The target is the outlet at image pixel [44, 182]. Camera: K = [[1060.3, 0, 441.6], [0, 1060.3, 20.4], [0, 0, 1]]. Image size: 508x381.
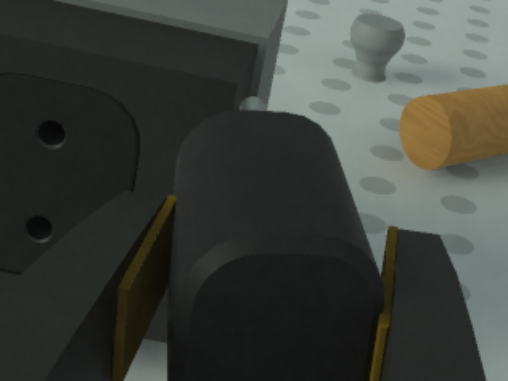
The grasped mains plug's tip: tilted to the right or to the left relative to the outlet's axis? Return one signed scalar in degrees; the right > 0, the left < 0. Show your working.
Tip at (246, 158)
50 mm back along its center line: (270, 311)
If it were straight, that would be at (179, 315)
The difference has a component of 89.0 px to the right
At about 7.66 px/mm, that's 89.0 / 7.66 = 11.6 mm
Its tail end leans asin(11.6 / 50) = 13° that way, so its tip points to the left
Final answer: -13
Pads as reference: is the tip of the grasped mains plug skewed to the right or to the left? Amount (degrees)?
left, 13°
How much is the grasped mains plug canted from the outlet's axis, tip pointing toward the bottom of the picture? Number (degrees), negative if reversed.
0
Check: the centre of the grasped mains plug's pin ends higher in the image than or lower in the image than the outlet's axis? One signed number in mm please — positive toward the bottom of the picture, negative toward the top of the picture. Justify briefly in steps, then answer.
Tip at (246, 158), outlet at (44, 182)
Gap along the axis ≈ 2.5 mm
Pushed straight in, it lands at (248, 152)
Its miss has a component of 29.6 px toward the top of the picture
Scale that way ≈ 5.18 px/mm
Offset = 29.6 / 5.18 = 5.7 mm
Final answer: -5.7
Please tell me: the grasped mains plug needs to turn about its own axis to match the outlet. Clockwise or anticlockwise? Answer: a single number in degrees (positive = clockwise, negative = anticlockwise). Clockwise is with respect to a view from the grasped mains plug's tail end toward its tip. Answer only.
4
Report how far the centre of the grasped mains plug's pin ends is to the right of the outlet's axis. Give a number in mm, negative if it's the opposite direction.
36.8
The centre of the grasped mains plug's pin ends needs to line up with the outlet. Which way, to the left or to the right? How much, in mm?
left, 36.8 mm
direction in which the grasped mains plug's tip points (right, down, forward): [-0.23, -0.28, 0.93]
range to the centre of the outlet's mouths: 20.5 cm
